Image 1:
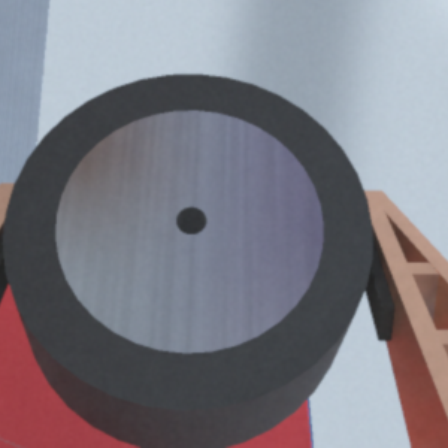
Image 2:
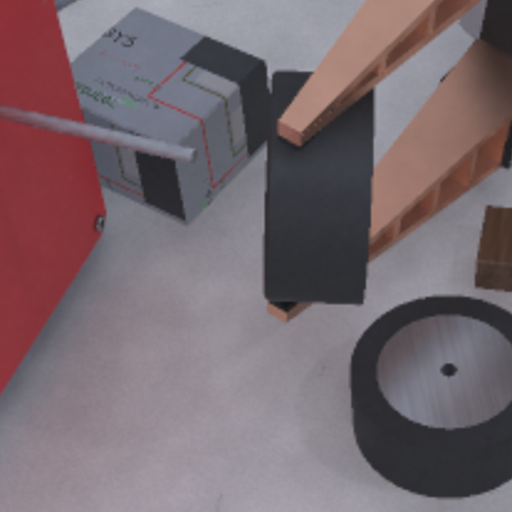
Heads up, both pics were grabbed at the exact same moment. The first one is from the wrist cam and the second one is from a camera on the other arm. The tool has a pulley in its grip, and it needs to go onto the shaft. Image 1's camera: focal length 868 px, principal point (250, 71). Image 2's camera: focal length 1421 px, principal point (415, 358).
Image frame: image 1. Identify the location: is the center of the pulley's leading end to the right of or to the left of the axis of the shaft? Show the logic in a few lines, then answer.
Leading end at (188, 284), shaft at (200, 355)
Gap along the axis ≈ 15.9 mm
Pushed straight on, it lands at (174, 353)
Its miss has a component of 24.9 px left
Scale that way ≈ 6.35 px/mm
Offset = 24.9 / 6.35 = 3.9 mm
So: left
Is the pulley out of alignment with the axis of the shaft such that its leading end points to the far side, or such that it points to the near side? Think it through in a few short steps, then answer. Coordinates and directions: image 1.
If it were straight, the pulley would be seen about 42° from end-on
It's seen about 23° from end-on
Its back end leans 42 - 23 = 19° to the near side, so its leading end points to the far side
So: far side
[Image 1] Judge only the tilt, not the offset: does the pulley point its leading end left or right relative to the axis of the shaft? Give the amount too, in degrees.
3 degrees right
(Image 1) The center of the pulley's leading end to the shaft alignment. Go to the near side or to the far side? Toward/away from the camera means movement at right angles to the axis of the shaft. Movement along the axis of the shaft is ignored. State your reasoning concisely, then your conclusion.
Image 1: leading end at (188, 284), shaft at (200, 355)
Image 2: leading end at (268, 186), shaft at (194, 156)
Let g be the gap along the axis, d the offset away from image 1's camera, and s the offset to the right in image 1
s ≈ -3.9 mm
In image 1 it looks 9.3 mm out along the axis: 0.62 g + 0.78 d + 0.02 s = 9.3
In image 2 it looks 15.9 mm out along the axis: 0.93 g - 0.29 d - 0.23 s = 15.9
Solving: g = 15.9 mm, d = -0.6 mm
So: far side
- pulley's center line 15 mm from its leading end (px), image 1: (190, 238)
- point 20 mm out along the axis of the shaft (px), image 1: (219, 266)
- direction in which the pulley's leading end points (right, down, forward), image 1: [-0.08, 0.60, 0.80]
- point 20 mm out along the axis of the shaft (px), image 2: (285, 177)
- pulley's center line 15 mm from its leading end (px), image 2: (341, 190)
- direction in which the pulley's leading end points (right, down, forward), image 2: [-1.00, -0.04, -0.08]
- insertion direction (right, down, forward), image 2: [-0.95, -0.24, 0.20]
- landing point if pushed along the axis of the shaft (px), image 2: (197, 169)
